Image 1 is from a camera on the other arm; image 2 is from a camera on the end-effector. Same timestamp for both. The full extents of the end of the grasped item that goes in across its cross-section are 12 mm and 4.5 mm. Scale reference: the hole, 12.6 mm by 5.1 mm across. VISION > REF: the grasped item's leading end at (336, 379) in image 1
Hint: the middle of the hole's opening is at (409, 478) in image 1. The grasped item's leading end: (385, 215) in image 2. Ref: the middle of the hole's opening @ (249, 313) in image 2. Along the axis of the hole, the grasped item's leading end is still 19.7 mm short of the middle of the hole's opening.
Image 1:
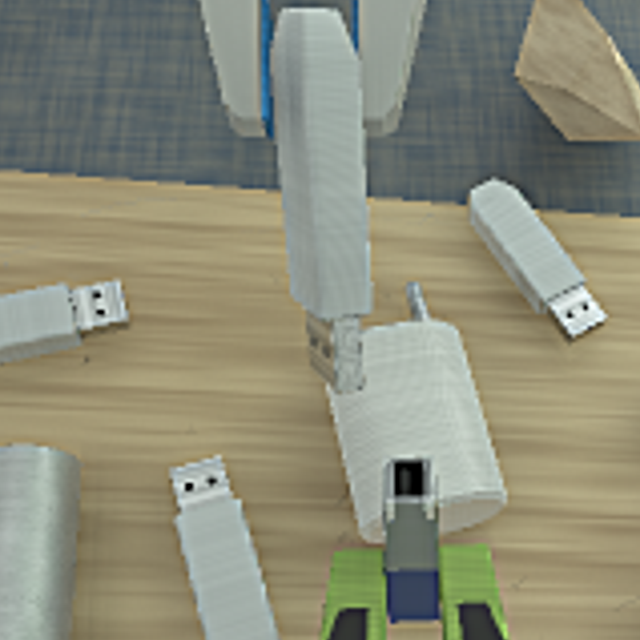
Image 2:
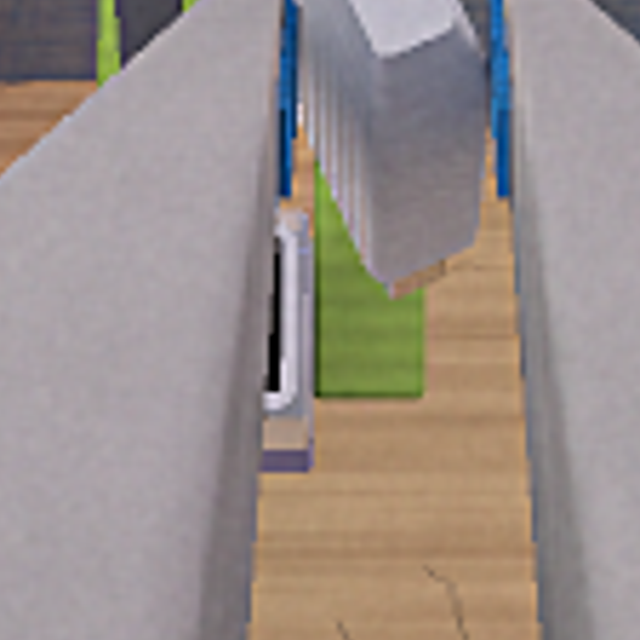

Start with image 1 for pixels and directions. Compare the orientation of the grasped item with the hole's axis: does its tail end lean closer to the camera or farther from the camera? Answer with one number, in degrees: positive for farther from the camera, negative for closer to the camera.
0
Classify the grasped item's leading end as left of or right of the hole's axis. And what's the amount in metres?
left, 0.0109 m
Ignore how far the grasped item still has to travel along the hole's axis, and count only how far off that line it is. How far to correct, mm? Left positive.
-10.9 mm
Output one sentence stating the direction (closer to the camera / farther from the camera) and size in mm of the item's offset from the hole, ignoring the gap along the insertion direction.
The item is 2.3 mm closer to the camera.
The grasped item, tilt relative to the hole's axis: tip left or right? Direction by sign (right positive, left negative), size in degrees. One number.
0
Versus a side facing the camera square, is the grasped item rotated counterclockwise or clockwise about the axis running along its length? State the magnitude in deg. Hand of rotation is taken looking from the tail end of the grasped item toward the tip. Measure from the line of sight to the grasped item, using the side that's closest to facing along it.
counterclockwise, 20°
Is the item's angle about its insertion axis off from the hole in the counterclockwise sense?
Yes.
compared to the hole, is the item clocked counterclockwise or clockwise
counterclockwise
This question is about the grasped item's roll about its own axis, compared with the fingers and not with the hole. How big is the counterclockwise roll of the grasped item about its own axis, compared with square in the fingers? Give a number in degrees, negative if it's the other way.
24
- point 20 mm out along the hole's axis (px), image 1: (405, 368)
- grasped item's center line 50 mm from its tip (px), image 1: (310, 29)
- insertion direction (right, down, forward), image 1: [-0.01, 0.90, 0.44]
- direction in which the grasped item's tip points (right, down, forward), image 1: [-0.01, 0.89, 0.45]
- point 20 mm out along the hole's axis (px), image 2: (237, 251)
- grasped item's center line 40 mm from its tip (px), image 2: (386, 43)
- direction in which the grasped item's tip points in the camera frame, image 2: [0.00, 0.35, 0.94]
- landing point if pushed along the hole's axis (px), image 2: (386, 279)
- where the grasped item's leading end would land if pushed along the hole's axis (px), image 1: (344, 488)
